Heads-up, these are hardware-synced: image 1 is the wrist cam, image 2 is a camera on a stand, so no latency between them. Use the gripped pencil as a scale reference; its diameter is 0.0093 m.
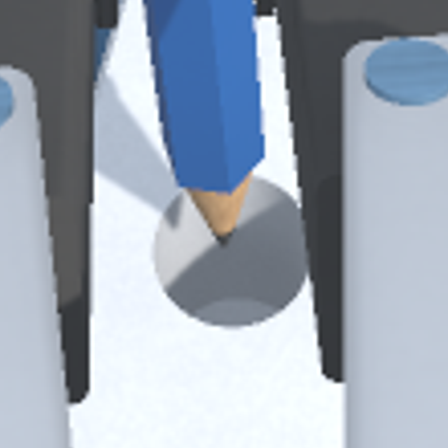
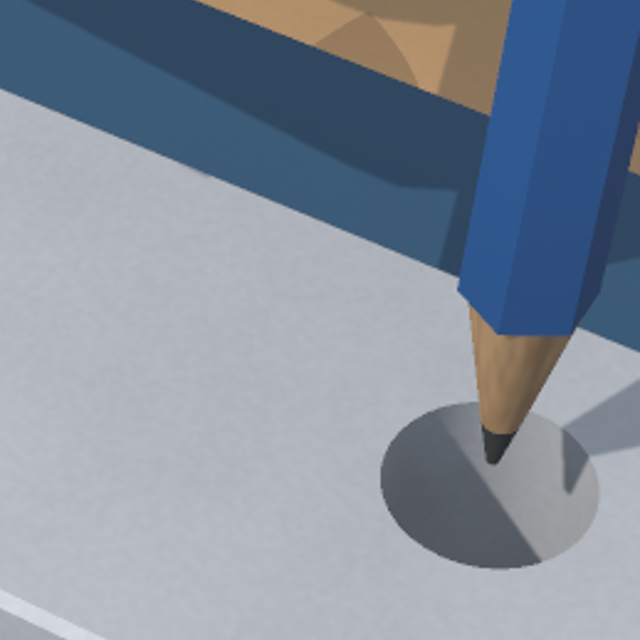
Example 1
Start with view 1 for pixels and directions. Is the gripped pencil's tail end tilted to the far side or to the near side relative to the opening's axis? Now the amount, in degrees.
0.2° to the far side
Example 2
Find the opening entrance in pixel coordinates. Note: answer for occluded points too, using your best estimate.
(233, 248)
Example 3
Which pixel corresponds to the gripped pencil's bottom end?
(224, 241)
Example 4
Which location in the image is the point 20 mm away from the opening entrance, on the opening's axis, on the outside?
(229, 135)
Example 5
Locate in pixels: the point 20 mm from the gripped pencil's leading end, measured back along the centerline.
(211, 127)
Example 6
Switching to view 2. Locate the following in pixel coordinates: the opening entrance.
(489, 484)
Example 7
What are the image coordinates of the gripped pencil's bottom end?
(492, 460)
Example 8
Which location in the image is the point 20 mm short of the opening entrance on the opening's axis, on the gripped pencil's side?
(529, 288)
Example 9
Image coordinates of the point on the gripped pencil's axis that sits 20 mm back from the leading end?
(536, 254)
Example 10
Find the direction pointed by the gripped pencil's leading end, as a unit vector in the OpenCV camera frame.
[0.04, 0.63, 0.78]
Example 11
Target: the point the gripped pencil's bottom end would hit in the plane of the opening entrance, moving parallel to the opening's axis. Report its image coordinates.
(489, 474)
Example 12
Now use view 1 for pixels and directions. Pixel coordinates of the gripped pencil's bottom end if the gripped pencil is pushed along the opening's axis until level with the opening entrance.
(224, 250)
